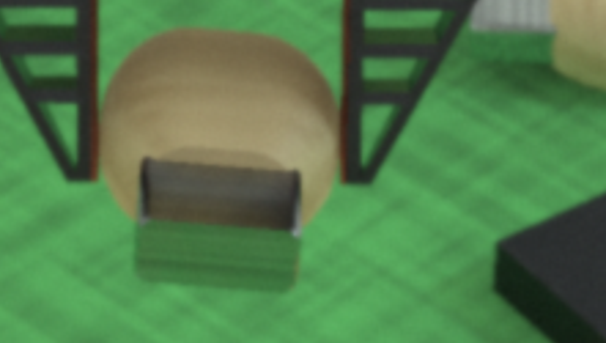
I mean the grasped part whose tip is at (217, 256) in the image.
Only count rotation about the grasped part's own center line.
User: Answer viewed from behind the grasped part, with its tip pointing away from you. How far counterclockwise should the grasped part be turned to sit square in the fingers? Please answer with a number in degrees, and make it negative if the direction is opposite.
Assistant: -5
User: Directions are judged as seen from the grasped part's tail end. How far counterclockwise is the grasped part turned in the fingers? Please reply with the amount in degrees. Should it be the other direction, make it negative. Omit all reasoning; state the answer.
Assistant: 5
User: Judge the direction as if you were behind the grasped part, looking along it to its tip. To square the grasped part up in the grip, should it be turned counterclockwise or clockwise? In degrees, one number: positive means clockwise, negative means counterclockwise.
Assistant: 5
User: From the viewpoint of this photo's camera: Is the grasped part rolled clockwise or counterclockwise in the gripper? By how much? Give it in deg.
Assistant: 5° clockwise
